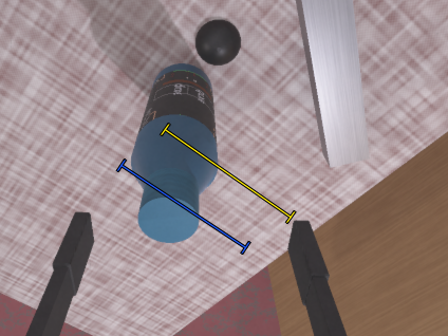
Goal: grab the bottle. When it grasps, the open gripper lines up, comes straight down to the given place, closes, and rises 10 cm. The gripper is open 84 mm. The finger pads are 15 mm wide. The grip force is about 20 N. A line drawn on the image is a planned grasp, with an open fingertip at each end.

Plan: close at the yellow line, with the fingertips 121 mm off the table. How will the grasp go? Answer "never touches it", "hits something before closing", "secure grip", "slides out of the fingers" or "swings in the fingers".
never touches it
